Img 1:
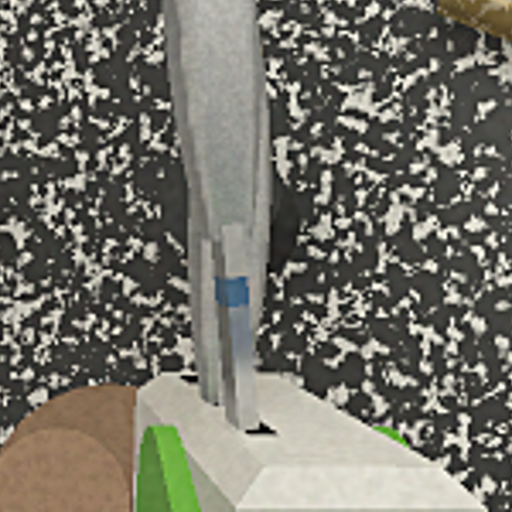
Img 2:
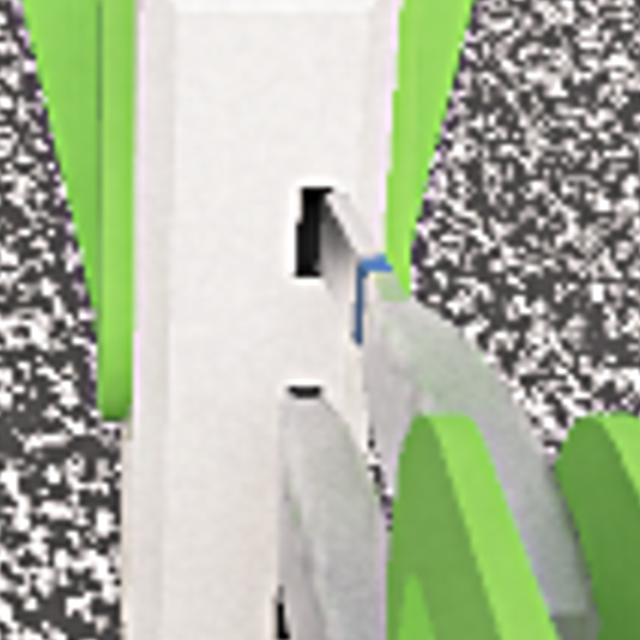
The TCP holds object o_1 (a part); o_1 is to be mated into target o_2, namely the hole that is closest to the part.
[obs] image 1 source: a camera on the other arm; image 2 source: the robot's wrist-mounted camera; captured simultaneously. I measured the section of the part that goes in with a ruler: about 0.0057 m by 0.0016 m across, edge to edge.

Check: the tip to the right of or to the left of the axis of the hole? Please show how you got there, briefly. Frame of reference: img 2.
Tip at [332, 230], hole at [314, 233]
Gap along the axis ≈ 0.3 mm
Pushed straight in, it lands at [331, 228]
Its miss has a component of 17.5 px to the right
Scale that way ≈ 15.09 px/mm
Offset = 17.5 / 15.09 = 1.2 mm
So: right
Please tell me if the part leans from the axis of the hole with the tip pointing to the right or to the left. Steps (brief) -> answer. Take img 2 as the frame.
Tip at [332, 230]
20 mm back along its center line: [411, 375]
If it were straight, that would be at [373, 369]
The difference has a component of 34.9 px to the right
At about 17.12 px/mm, that's 34.9 / 17.12 = 2.0 mm
Its back end leans asin(2.0 / 20) = 6° that way, so its tip points to the left
So: left
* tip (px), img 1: [242, 424]
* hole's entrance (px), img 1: [255, 427]
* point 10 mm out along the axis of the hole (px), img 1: [260, 302]
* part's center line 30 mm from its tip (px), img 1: [210, 38]
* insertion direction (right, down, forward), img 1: [-0.01, 0.99, 0.15]
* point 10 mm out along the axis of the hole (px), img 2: [332, 298]
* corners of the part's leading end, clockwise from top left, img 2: [323, 192], [347, 191], [340, 268], [317, 269]
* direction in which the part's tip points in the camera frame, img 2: [-0.11, -0.48, 0.87]
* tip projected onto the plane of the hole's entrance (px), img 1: [242, 428]
